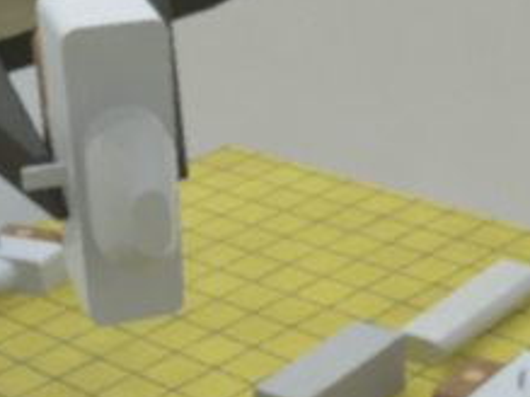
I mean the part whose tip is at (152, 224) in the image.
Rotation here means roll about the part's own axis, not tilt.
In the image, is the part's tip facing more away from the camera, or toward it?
toward

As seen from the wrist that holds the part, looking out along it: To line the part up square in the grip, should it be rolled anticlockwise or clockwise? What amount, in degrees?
clockwise, 11 degrees
